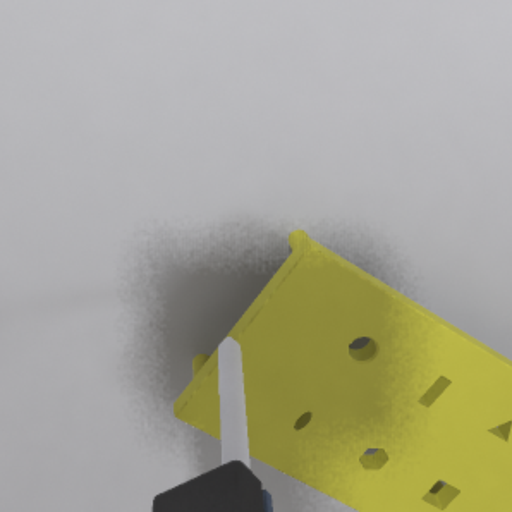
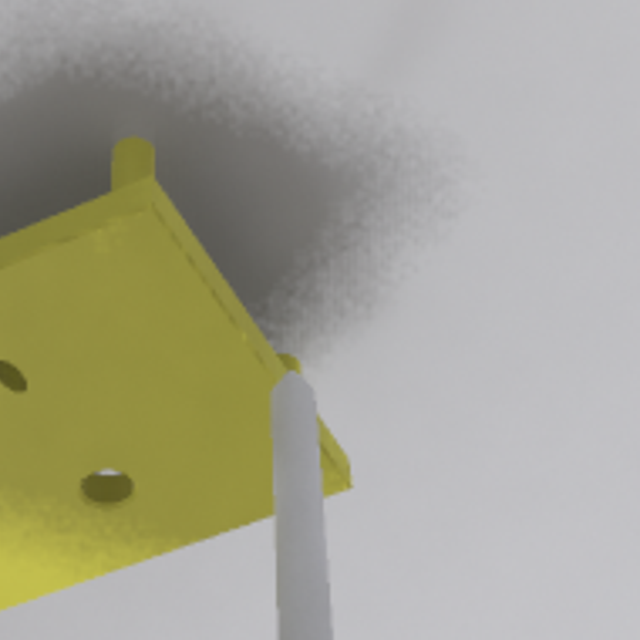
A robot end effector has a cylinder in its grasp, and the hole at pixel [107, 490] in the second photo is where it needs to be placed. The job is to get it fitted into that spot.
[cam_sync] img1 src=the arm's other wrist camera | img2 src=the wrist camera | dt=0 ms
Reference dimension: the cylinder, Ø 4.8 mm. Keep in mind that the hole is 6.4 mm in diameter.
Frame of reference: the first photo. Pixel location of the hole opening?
(363,350)
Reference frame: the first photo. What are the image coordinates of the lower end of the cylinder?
(228,339)
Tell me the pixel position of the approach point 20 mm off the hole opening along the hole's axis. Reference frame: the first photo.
(395,418)
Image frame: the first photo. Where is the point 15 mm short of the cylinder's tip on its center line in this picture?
(232,395)
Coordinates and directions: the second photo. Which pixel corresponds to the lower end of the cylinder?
(292,376)
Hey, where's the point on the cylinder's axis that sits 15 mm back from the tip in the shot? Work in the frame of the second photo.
(297,488)
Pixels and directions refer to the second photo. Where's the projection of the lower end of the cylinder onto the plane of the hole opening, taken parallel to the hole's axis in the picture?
(288,348)
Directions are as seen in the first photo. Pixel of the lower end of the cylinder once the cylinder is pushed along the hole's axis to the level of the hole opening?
(226,328)
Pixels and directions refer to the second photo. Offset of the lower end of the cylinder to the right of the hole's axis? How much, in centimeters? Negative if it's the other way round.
+2.2
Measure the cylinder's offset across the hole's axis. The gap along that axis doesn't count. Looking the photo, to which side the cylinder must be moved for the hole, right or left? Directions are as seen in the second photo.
Left
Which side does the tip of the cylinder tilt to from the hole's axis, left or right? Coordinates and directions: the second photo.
right
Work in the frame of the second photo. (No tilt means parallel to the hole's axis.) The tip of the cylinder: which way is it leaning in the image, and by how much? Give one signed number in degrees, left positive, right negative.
-3°
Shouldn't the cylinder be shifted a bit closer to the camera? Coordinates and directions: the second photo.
No
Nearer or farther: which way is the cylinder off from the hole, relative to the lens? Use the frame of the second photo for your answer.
Nearer
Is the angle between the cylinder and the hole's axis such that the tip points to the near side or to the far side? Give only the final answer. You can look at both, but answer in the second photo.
far side
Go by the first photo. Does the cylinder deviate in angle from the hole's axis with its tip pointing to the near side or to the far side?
near side
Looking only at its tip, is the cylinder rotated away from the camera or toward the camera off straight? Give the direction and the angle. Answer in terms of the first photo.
Toward the camera, 5°
